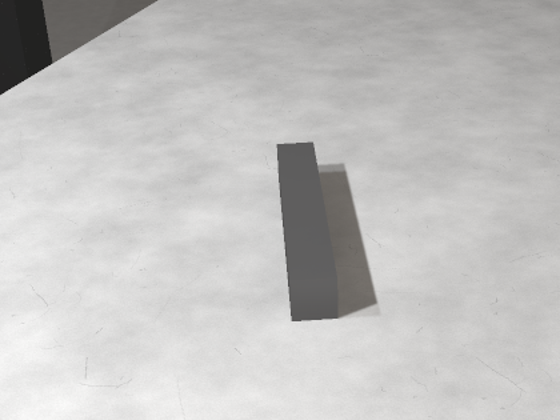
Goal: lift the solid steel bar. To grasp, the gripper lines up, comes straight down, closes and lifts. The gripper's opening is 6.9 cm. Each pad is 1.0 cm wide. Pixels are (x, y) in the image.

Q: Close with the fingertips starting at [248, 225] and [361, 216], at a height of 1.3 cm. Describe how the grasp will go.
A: It's held firmly, and lifts cleanly.
